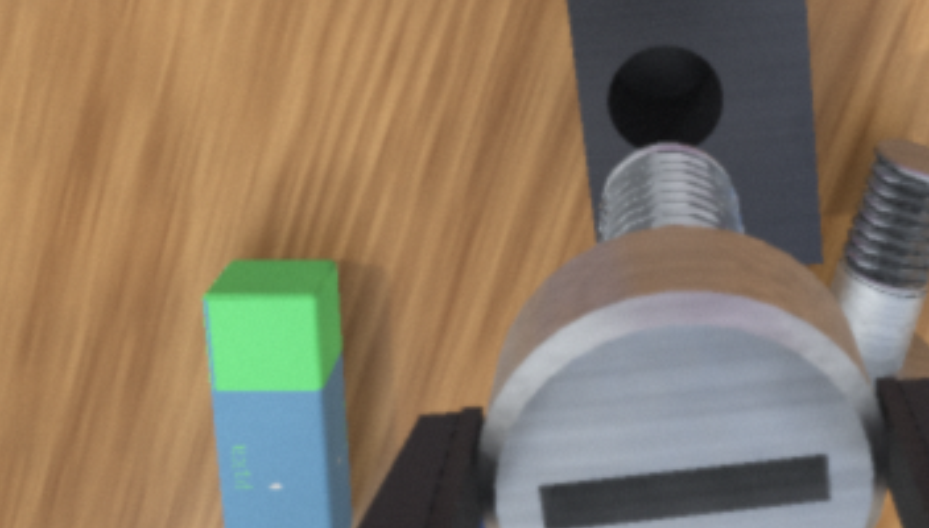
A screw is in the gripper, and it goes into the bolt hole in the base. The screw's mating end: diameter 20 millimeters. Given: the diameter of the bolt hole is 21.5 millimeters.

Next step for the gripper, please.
It's lined up and straight, so guide it straight in.
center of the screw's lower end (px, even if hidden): [668, 203]
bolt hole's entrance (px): [665, 101]
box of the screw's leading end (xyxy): [606, 145, 730, 260]
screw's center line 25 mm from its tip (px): [674, 293]
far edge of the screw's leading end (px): [672, 260]
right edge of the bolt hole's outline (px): [723, 97]
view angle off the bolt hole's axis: 20°
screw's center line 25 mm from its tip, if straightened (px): [673, 294]
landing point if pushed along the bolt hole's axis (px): [662, 101]
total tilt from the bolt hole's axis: 0°
